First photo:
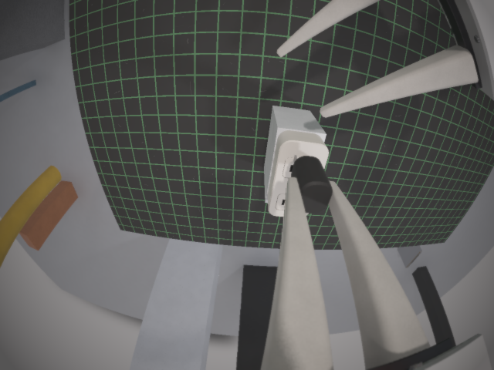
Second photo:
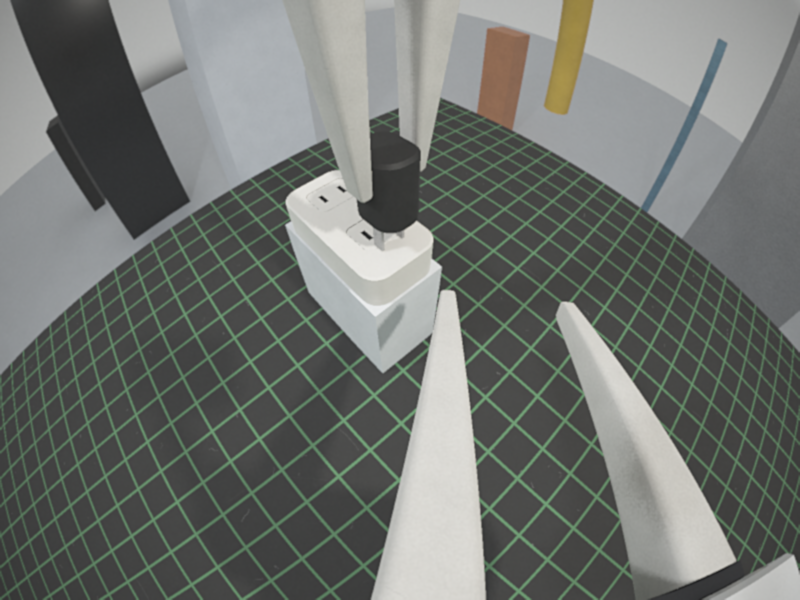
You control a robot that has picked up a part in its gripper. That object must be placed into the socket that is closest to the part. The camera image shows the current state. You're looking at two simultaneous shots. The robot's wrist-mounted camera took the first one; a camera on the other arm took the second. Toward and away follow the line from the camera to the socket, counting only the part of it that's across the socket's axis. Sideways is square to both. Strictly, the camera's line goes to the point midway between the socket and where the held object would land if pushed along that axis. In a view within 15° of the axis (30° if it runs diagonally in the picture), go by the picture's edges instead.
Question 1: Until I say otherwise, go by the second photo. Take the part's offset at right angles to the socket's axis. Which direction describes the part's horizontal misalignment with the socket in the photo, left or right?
Right
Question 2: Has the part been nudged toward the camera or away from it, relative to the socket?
Toward it
